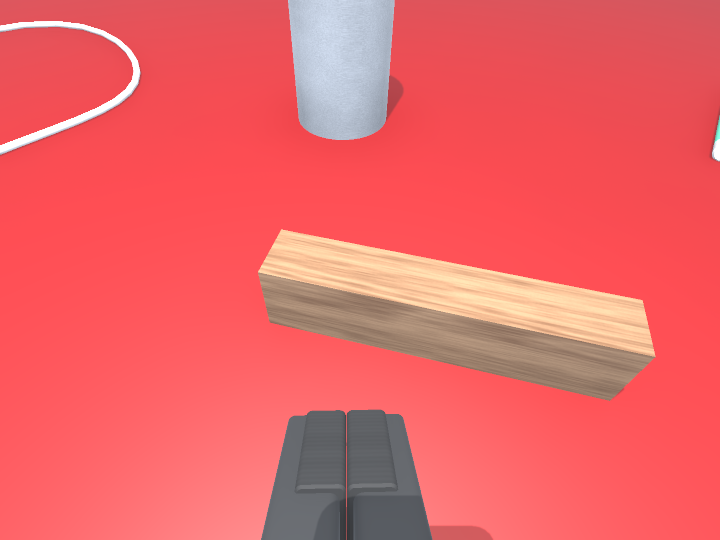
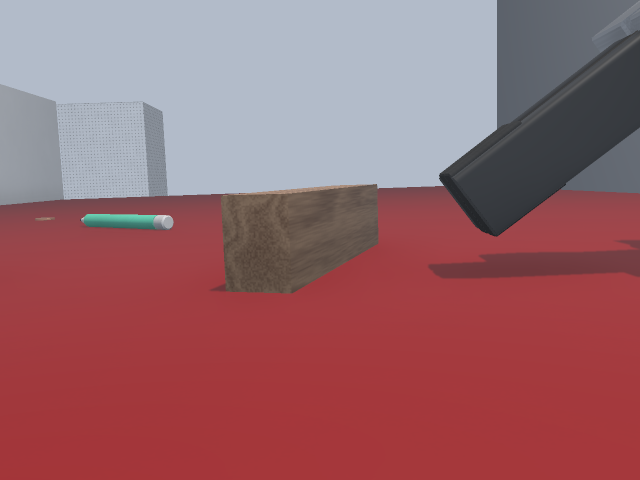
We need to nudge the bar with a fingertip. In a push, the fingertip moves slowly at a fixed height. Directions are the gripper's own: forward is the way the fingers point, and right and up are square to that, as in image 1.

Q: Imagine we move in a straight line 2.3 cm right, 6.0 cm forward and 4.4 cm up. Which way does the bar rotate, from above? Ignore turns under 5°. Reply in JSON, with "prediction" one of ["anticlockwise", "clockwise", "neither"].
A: {"prediction": "clockwise"}
